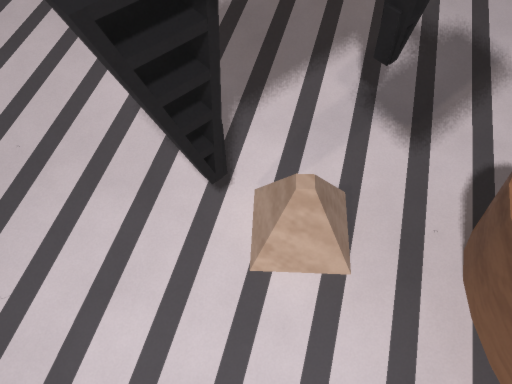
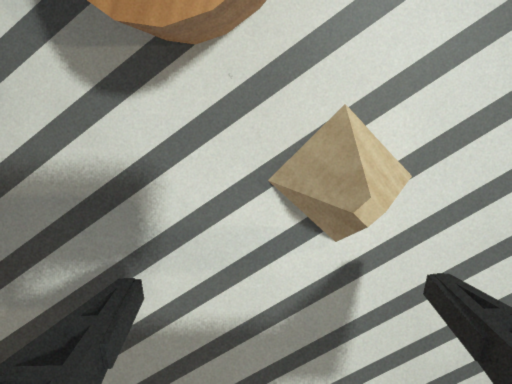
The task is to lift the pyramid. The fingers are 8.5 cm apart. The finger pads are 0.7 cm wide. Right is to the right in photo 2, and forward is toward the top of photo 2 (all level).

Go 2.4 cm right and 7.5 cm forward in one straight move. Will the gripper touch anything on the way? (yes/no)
yes
